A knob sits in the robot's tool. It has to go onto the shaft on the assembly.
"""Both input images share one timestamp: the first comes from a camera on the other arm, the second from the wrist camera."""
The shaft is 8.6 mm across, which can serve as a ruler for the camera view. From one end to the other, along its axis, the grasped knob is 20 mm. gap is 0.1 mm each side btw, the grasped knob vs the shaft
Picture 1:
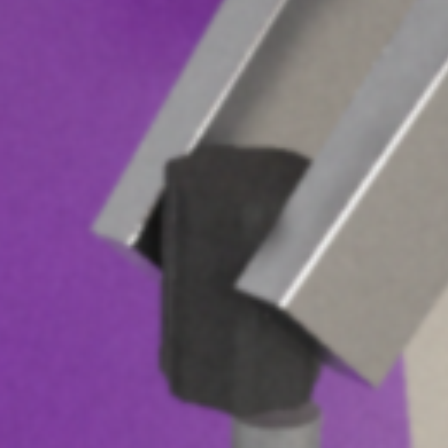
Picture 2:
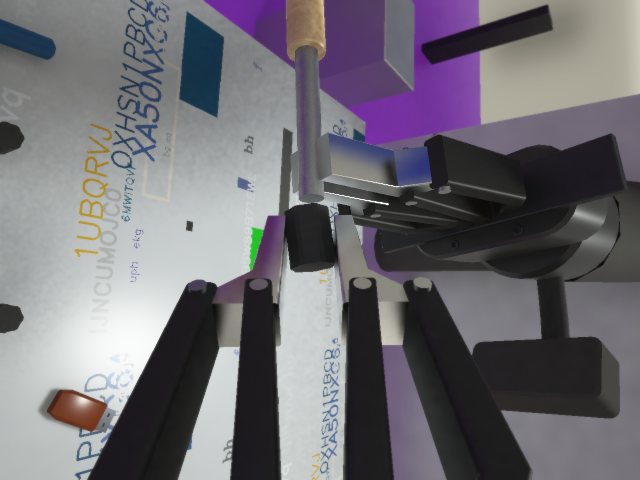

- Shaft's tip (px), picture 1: x=275, y=410
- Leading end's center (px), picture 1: x=240, y=379
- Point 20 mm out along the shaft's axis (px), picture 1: x=276, y=202
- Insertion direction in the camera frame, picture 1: [0.00, 0.87, 0.49]
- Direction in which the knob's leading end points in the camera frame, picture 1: [-0.07, 0.83, 0.55]
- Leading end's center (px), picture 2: x=306, y=210
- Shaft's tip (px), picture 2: x=311, y=198
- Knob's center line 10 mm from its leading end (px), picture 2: x=309, y=238
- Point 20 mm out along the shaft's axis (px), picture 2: x=313, y=256
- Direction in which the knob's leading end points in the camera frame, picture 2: [-0.13, -0.96, 0.25]
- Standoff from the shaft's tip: 3.3 mm
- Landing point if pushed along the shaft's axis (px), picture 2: x=305, y=201
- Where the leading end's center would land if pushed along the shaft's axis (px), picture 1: x=240, y=411
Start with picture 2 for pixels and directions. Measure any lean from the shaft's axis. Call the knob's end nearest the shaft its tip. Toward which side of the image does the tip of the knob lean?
Left
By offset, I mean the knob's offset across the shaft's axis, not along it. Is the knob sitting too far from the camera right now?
Yes
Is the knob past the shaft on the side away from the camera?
Yes
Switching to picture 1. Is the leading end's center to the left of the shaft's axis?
Yes
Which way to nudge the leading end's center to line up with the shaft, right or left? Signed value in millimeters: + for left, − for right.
-3.3
